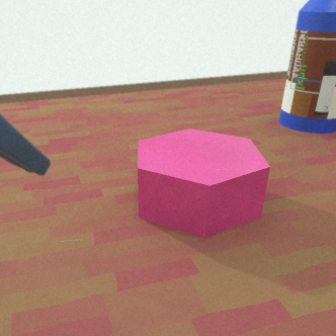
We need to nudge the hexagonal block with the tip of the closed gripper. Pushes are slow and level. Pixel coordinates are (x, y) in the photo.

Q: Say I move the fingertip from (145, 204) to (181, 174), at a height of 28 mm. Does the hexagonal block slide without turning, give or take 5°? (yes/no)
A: yes
